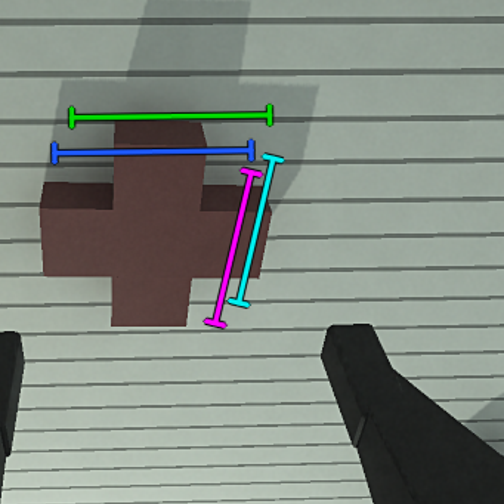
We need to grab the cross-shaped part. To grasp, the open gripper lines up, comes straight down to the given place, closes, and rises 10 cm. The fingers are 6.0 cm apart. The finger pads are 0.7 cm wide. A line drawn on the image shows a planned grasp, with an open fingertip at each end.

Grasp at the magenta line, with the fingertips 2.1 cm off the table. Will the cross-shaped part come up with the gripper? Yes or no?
No
